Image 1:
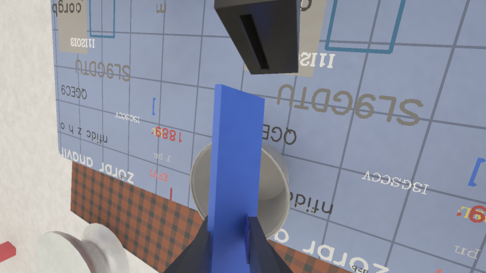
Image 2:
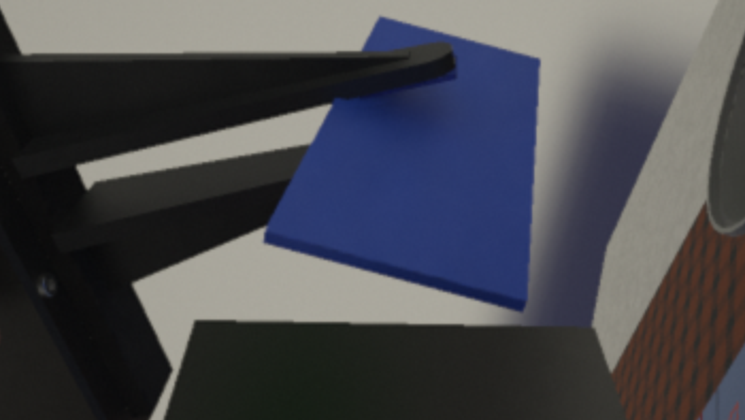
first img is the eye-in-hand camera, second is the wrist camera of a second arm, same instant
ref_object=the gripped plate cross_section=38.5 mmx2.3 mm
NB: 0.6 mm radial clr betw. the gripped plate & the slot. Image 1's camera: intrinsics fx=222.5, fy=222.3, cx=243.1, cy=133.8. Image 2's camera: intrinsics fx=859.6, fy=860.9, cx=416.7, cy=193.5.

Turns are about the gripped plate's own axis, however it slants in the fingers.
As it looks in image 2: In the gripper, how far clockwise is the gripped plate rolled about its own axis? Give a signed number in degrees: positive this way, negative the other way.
27
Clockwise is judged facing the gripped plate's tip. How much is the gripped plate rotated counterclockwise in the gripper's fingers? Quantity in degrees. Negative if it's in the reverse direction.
-27
